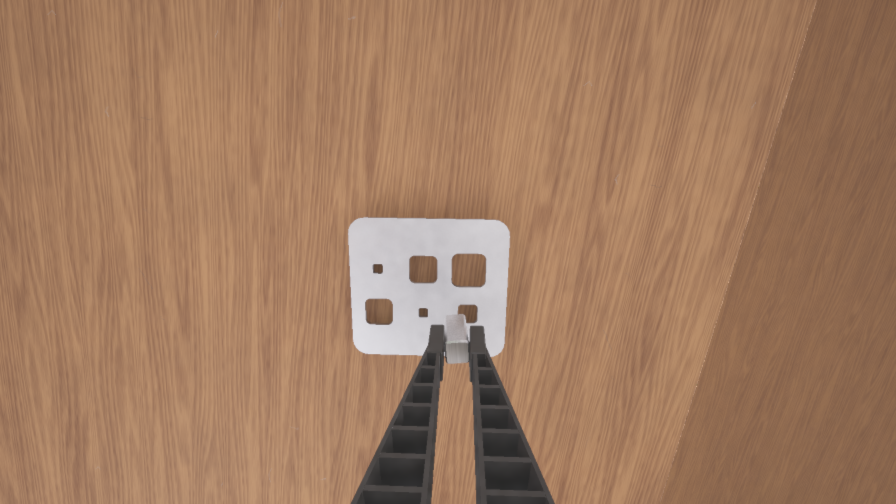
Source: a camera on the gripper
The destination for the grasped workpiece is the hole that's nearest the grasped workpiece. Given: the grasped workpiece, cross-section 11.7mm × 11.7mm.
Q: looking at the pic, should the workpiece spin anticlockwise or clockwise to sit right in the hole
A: clockwise
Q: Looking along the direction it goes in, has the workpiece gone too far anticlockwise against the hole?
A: Yes
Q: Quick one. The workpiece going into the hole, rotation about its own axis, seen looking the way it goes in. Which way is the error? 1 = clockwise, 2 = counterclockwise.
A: 2
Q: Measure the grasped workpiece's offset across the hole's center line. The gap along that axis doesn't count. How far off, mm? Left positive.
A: 7.4 mm
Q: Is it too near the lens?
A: Yes
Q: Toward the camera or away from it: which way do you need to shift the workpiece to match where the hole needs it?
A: Away
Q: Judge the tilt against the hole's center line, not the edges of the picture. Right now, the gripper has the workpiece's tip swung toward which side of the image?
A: Left
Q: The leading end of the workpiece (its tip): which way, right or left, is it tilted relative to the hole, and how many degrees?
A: Left, 2°
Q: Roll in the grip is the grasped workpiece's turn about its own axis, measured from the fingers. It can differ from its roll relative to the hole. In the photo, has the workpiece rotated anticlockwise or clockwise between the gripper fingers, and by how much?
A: It has rotated 5° anticlockwise between the fingers.
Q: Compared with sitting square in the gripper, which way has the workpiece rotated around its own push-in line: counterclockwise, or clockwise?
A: It has rotated counterclockwise, by 5 degrees.
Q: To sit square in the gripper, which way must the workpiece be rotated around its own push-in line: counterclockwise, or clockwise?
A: It must be rotated clockwise, by 5 degrees.
